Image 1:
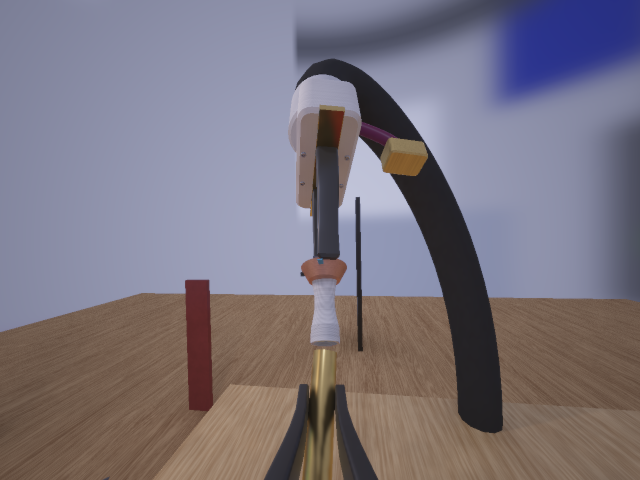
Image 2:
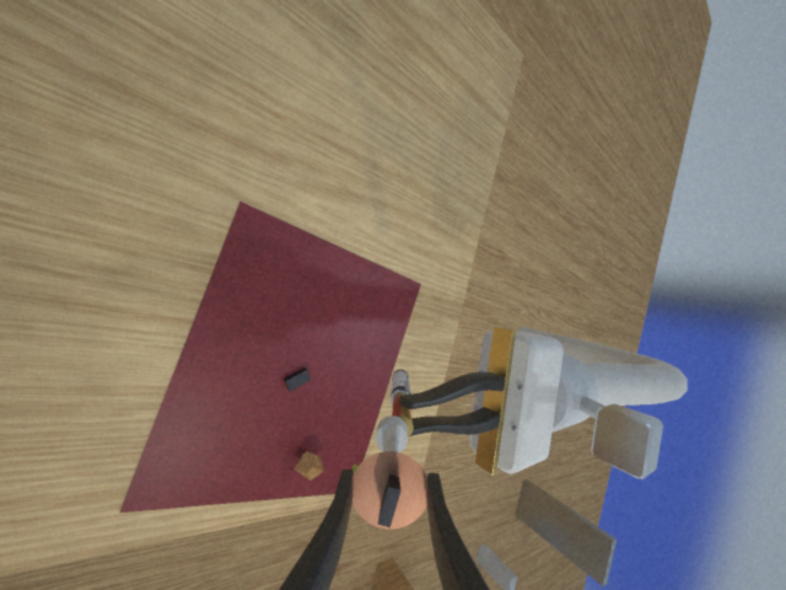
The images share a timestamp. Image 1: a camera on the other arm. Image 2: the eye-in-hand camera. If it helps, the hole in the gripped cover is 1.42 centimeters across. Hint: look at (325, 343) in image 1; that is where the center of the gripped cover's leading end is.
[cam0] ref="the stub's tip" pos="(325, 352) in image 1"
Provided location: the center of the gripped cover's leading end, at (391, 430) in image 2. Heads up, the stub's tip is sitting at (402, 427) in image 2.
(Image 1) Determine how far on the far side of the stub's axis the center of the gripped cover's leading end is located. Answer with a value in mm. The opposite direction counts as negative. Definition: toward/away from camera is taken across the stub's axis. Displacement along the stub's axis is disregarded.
6
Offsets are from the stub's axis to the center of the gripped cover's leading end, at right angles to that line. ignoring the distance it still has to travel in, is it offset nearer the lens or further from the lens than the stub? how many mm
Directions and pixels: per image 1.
further from the lens, 6 mm
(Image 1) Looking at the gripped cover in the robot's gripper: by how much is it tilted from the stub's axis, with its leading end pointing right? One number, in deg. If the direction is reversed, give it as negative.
5
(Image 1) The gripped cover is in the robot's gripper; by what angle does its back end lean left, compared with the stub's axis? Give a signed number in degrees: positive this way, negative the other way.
5
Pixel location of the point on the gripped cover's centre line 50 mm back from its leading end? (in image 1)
(324, 268)
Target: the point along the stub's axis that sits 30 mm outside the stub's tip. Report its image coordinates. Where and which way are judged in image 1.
(328, 300)
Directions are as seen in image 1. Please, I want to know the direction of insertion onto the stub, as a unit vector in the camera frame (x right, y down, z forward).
[-0.08, 0.82, -0.57]
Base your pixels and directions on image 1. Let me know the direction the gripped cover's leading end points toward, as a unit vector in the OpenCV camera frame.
[0.01, 0.83, -0.56]
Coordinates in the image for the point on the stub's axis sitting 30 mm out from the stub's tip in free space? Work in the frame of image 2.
(403, 451)
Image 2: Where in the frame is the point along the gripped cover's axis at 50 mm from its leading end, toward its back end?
(389, 490)
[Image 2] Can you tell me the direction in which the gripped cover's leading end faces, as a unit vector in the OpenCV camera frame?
[0.01, -0.04, 1.00]
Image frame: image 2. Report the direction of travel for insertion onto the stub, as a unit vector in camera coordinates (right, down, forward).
[0.02, 0.05, 1.00]
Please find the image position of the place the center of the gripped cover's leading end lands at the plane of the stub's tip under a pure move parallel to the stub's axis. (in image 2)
(392, 426)
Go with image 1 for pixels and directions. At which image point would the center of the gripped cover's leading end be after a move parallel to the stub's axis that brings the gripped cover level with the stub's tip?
(324, 354)
